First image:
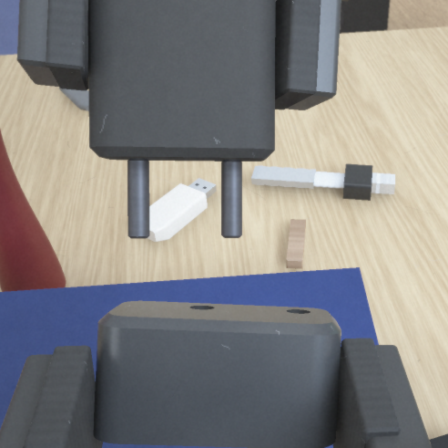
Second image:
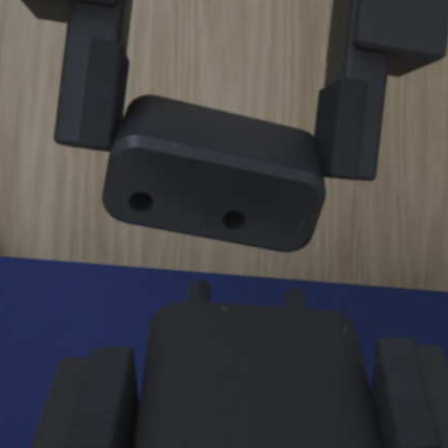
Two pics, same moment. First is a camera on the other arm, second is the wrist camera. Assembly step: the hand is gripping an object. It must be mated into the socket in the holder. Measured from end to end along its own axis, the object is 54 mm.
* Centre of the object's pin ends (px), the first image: [185, 237]
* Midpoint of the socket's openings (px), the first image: [250, 309]
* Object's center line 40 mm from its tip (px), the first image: [185, 42]
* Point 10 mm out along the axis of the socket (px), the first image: [253, 259]
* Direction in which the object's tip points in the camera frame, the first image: [-0.01, 1.00, 0.05]
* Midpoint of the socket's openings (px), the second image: [188, 211]
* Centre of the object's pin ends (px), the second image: [247, 291]
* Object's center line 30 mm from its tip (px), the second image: [254, 402]
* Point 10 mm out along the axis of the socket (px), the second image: [184, 238]
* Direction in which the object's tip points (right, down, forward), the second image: [-0.19, -0.49, 0.85]
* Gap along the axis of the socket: 13.1 mm
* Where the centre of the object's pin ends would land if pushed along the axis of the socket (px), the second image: [248, 253]
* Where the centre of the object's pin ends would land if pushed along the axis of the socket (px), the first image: [182, 300]
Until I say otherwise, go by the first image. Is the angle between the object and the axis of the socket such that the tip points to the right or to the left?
Right
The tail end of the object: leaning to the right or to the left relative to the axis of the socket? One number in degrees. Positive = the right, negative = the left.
-3
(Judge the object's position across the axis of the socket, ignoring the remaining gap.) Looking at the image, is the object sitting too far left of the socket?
Yes
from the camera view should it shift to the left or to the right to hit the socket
to the right
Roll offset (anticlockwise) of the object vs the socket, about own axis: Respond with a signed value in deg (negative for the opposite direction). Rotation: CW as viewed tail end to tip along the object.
5
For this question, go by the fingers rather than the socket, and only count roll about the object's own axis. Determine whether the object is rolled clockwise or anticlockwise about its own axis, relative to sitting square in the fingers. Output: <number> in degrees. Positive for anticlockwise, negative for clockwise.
-9
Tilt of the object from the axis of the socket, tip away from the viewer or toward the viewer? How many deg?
Away, 1°
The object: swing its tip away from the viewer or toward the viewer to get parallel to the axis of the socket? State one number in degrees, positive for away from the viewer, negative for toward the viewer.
-1
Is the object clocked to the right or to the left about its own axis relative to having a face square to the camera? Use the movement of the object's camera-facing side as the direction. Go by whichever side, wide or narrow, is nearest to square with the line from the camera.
Left
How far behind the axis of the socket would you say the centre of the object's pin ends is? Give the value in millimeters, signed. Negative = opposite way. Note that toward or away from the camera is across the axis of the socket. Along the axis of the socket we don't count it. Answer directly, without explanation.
8.7
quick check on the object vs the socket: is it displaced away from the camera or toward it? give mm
away from the camera, 8.7 mm
